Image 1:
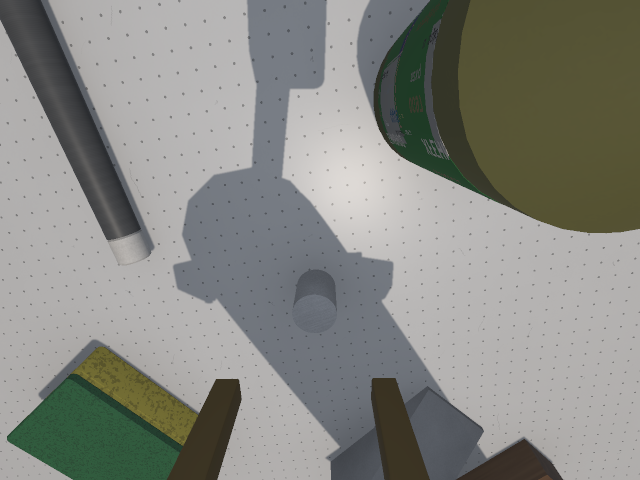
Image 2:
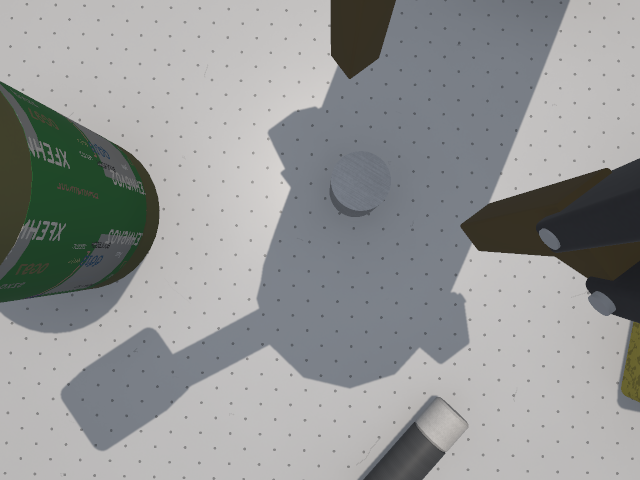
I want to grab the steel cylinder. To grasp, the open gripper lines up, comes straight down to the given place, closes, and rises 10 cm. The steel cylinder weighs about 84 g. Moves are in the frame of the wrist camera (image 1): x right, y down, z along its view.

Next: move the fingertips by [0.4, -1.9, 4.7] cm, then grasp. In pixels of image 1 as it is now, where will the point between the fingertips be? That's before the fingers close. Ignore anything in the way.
[315, 317]

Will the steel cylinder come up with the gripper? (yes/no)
no
